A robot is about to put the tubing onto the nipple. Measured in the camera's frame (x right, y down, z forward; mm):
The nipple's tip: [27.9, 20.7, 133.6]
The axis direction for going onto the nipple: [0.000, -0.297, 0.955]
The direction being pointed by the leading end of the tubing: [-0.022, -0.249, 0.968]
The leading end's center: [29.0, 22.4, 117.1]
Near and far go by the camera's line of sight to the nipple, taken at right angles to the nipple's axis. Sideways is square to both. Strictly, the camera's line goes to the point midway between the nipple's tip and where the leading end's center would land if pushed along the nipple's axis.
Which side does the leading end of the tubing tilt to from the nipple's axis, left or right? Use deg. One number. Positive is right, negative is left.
-2
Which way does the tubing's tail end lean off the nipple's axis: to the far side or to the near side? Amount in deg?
near side, 2°
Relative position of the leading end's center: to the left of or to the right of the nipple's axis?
right
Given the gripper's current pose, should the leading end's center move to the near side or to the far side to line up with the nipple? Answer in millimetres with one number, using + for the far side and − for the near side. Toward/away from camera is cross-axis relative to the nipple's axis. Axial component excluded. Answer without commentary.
2
